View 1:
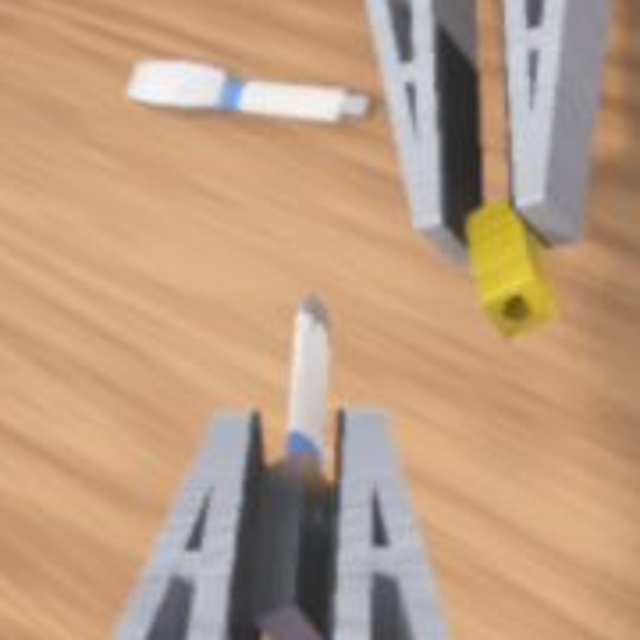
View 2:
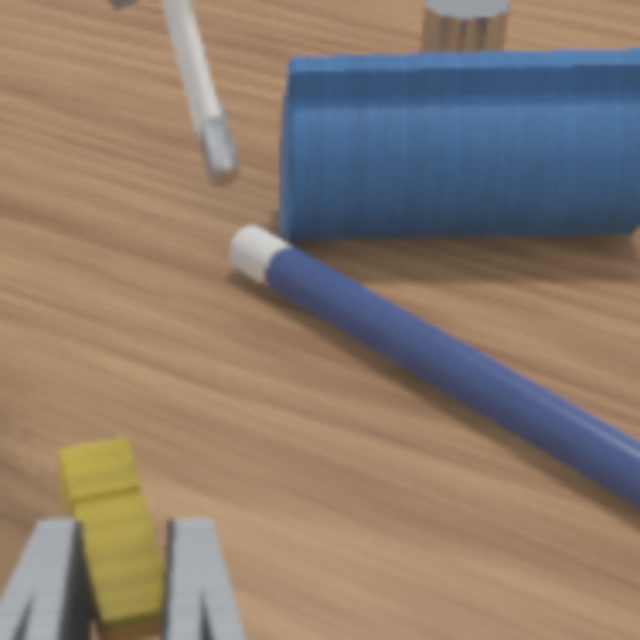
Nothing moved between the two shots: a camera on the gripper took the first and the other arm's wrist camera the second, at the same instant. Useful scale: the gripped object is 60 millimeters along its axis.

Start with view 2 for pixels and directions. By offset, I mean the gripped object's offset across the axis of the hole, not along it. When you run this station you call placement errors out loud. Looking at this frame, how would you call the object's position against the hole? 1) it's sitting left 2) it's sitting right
2
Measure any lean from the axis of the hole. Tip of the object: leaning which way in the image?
Left
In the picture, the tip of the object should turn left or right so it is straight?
right
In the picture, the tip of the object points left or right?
left
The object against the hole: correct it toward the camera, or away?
away
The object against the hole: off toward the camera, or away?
toward the camera
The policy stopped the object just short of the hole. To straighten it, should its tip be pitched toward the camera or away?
Its tip should be pitched toward the camera.
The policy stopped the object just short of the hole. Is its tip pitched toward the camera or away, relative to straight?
Its tip is pitched away from the camera.
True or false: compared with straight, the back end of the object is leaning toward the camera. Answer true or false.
true
